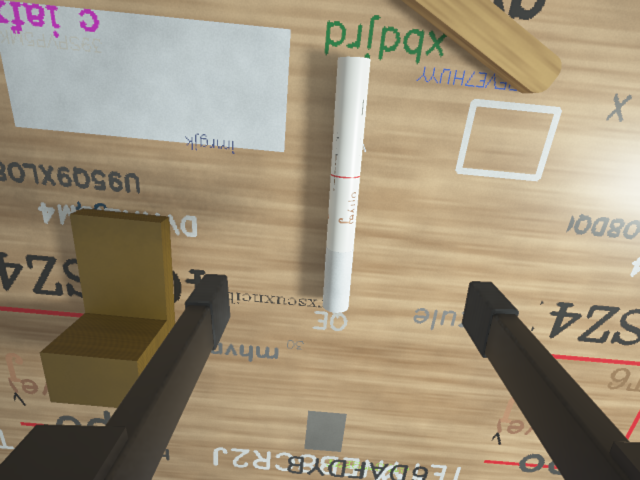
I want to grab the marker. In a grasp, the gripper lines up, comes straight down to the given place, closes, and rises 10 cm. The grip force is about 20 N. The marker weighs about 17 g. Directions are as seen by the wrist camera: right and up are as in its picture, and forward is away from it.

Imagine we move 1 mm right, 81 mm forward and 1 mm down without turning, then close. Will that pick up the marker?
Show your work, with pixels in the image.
Open fingertips: (263, 278) and (413, 282)
Their height above the table: 6 mm
Way in: clear.
The fingers overlap it by 10 mm from their tips.
Width at the pads: 15 mm
Once gripped, the pads press on it head-on.
Weight: about 17 g
Center of mass: (343, 198), 53 mm horizontally from the middle of where it's gripped
The pads can hold that.
Answer: Yes.

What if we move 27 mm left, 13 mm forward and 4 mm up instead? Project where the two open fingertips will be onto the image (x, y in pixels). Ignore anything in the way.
(173, 282) and (388, 288)

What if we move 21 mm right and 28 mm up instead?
(282, 226) and (517, 232)

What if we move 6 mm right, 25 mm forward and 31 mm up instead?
(255, 220) and (455, 225)

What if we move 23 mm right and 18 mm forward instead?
(291, 290) and (500, 296)

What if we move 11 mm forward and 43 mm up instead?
(236, 192) and (454, 197)

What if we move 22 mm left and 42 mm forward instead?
(207, 283) and (388, 288)

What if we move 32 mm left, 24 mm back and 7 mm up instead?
(114, 286) and (396, 294)
